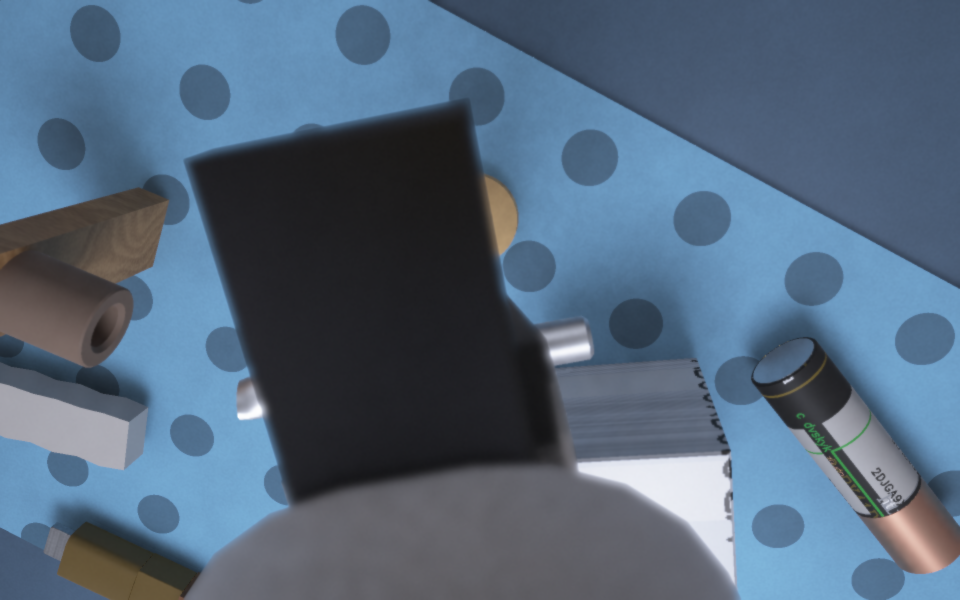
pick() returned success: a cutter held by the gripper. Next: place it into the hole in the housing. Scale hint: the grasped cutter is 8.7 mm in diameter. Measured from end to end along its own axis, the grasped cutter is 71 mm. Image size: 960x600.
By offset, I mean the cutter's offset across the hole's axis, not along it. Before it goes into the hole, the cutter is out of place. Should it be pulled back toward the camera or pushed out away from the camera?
Pushed out
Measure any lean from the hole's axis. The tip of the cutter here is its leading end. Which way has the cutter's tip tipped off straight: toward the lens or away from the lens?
Away from the lens, by 11°.
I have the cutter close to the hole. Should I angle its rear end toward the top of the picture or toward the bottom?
Bottom
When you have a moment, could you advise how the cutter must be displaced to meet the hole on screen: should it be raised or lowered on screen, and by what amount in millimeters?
Raised, 2.9 mm
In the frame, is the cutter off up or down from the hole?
down
